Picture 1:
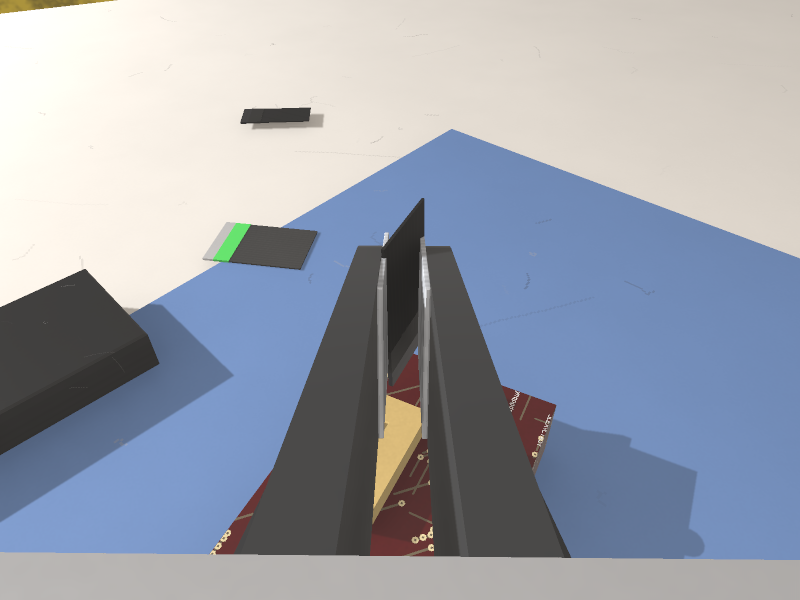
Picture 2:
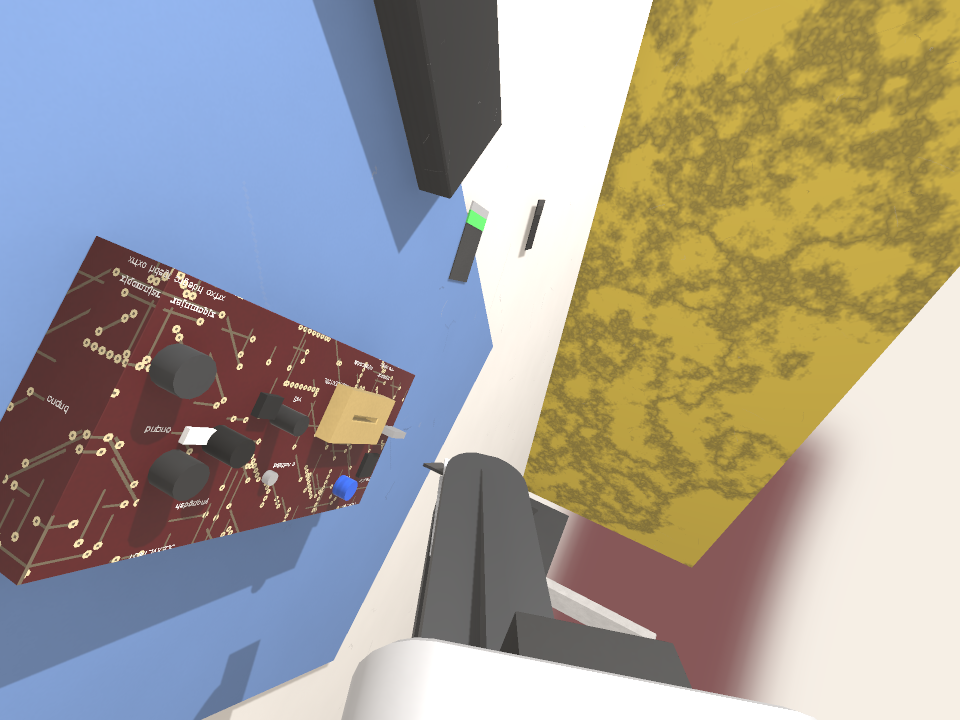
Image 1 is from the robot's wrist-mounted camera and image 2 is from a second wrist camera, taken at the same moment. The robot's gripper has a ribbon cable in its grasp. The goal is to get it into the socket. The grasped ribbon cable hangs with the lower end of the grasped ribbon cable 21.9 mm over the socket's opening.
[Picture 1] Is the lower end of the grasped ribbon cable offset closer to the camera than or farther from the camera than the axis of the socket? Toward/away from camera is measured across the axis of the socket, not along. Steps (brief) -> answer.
Picture 1: tip at [407, 358], socket at [368, 448]
Picture 2: tip at [432, 464], socket at [365, 419]
Let g be the gap along the axis, d the offset away from picture 1's camera, and s the offset to the right in picture 1
s ≈ 8.8 mm
In picture 1 it looks 16.8 mm out along the axis: 0.56 g + 0.82 d - 0.05 s = 16.8
In picture 2 it looks 24.1 mm out along the axis: 0.9 g + 0.34 d + 0.26 s = 24.1
Solving: g = 22.0 mm, d = 6.0 mm
Answer: Farther
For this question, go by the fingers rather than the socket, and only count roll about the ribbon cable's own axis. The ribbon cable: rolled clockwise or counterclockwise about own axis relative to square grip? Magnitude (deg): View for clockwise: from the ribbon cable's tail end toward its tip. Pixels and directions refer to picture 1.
26° clockwise
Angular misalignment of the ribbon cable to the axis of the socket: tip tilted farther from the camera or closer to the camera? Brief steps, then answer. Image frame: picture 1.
If it were straight, the ribbon cable would be seen about 42° from end-on
It's seen about 40° from end-on
Its tail end leans 42 - 40 = 2° closer to the camera, so its tip points farther from the camera
Answer: Farther
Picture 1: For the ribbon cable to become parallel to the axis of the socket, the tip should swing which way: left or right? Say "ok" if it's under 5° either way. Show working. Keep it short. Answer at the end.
Tip at [407, 358]
30 mm back along its center line: [404, 242]
If it were straight, that would be at [407, 238]
The difference has a component of 3.7 px left
At about 5.95 px/mm, that's 3.7 / 5.95 = 0.6 mm
Its tail end leans asin(0.6 / 30) = 1° that way, so its tip points right
Answer: ok
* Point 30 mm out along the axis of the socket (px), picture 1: [361, 354]
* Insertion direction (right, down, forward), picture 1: [0.01, 0.74, 0.67]
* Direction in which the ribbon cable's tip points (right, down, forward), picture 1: [0.03, 0.71, 0.70]
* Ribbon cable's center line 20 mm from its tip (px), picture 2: [490, 492]
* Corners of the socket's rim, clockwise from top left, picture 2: [354, 415], [378, 419], [376, 423], [352, 420]
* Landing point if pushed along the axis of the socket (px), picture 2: [373, 435]
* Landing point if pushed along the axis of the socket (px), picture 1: [407, 424]
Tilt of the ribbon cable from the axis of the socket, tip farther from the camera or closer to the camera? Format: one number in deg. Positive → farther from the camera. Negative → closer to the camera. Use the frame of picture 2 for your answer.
2
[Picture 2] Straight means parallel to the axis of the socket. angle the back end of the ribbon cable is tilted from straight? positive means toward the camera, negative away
+2°
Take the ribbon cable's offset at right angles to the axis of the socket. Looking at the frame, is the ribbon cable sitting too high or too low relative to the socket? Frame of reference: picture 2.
Too low
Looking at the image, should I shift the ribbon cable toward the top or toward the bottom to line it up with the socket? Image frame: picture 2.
Shift it toward the top of the image.
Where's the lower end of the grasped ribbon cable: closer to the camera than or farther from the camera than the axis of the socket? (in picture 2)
Farther
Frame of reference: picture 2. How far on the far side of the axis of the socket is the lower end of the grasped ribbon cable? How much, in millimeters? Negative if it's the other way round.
10.1
